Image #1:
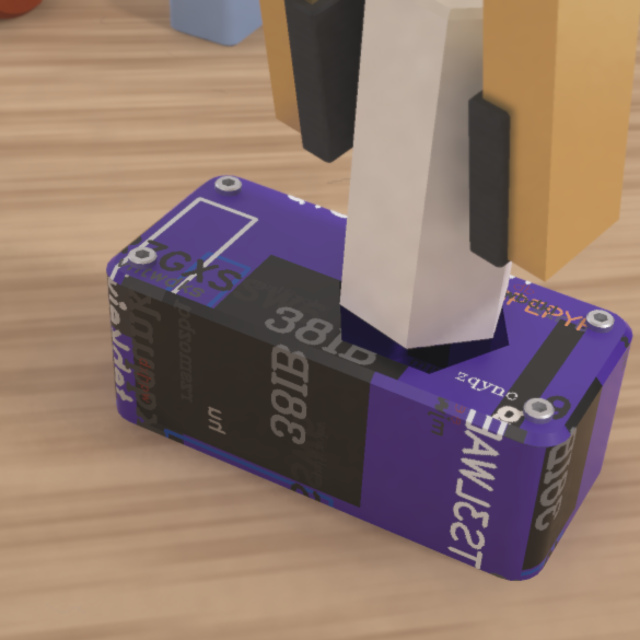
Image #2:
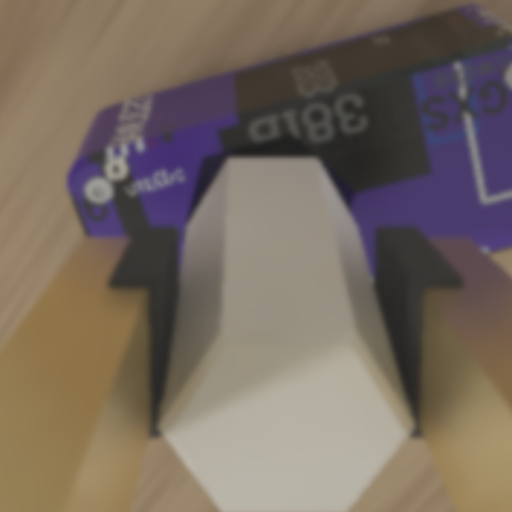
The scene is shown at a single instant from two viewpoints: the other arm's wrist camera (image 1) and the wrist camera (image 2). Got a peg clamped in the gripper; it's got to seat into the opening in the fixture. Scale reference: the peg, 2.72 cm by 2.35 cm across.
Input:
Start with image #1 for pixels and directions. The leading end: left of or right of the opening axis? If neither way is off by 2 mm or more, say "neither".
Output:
neither
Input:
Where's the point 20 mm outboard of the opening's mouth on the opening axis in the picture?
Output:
[434, 203]
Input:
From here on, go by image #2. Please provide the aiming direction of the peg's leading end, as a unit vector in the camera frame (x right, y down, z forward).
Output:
[0.00, -0.39, 0.92]
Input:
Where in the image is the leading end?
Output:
[271, 224]
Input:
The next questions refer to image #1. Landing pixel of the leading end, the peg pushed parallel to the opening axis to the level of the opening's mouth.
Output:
[423, 309]
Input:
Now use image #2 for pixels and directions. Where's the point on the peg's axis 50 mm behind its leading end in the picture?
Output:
[285, 410]
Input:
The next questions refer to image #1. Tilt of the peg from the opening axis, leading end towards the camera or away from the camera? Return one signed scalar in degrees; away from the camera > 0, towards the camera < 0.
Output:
0
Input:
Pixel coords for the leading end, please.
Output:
[424, 300]
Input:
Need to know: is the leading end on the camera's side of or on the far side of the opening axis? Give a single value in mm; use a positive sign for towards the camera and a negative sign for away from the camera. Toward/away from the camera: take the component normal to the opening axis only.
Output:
-1
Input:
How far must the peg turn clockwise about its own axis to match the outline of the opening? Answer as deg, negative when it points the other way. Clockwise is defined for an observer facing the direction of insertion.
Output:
-16
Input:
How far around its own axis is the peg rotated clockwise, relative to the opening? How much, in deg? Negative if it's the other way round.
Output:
16
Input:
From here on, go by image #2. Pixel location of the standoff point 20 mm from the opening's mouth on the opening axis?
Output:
[274, 270]
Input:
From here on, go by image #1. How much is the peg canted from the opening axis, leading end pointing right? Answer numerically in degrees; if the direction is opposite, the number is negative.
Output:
-1
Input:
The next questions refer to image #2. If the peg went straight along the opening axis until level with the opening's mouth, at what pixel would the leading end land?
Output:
[271, 219]
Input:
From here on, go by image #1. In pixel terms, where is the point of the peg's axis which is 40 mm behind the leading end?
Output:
[456, 65]
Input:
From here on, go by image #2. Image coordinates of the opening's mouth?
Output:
[268, 215]
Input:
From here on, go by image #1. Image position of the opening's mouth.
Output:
[422, 312]
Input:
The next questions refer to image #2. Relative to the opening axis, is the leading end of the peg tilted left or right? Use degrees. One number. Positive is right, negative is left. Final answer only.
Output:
1
